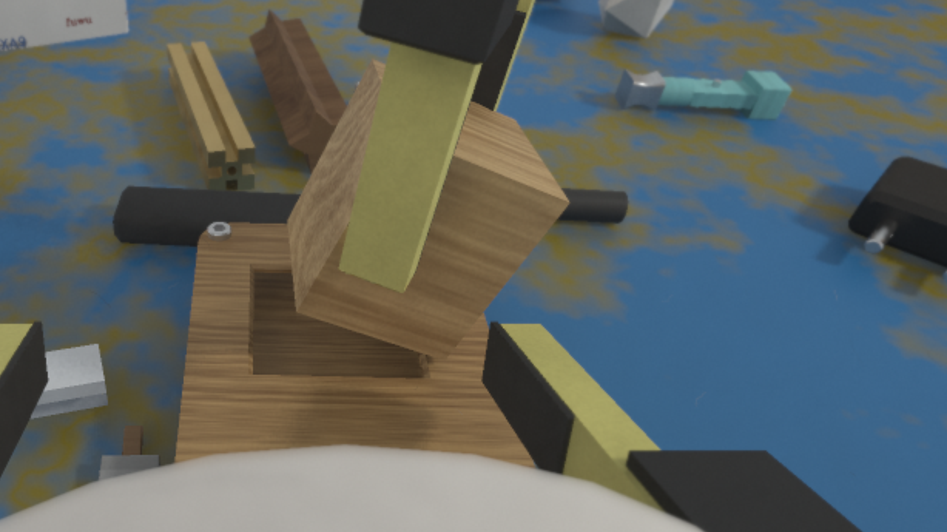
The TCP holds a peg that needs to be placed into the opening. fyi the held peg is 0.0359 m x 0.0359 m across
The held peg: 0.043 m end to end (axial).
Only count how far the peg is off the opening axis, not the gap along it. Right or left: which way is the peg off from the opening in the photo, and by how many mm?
Right, 5.6 mm
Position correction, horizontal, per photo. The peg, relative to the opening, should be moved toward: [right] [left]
Left
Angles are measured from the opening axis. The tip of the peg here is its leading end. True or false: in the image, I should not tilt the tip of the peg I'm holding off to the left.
True
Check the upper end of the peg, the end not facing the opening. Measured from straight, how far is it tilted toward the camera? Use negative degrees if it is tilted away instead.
-7°
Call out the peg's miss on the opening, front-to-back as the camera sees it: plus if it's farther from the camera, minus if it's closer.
+3.1 mm
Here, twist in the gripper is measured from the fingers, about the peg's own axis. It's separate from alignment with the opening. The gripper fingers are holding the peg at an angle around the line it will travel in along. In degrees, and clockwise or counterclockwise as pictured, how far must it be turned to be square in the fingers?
25 degrees, clockwise
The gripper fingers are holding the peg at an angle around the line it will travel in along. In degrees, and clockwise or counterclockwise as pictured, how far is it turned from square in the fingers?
25 degrees, counterclockwise
